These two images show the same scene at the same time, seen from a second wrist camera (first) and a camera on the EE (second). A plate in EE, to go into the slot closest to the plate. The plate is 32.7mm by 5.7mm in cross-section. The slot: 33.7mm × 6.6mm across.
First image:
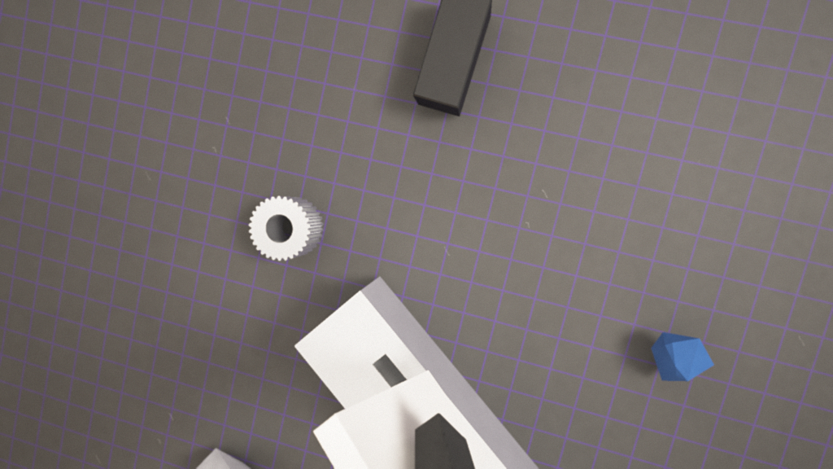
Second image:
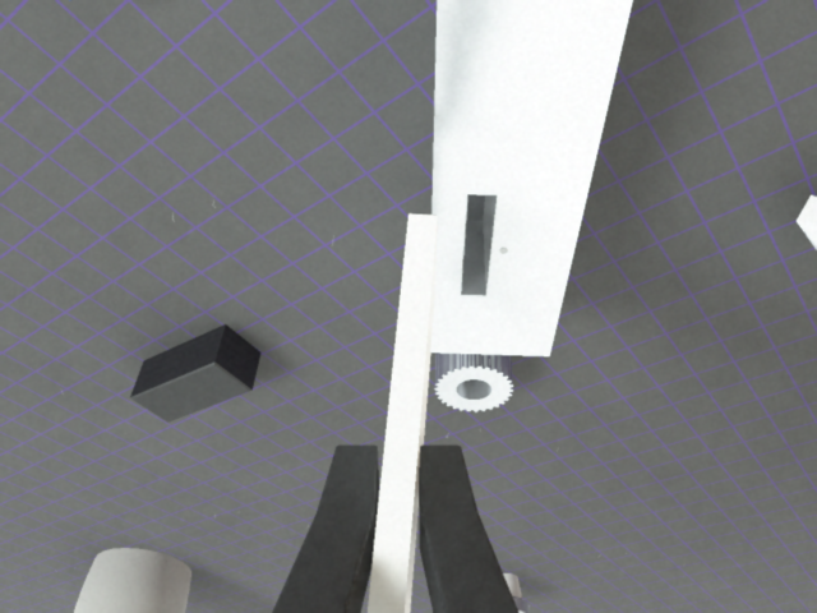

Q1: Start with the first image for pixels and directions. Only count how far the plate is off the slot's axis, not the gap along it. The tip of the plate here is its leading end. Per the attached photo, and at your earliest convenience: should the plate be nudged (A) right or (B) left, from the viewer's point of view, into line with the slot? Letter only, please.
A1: B
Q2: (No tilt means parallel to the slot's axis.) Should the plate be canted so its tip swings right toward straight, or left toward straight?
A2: Left
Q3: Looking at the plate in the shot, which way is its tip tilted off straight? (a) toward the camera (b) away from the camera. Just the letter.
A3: b
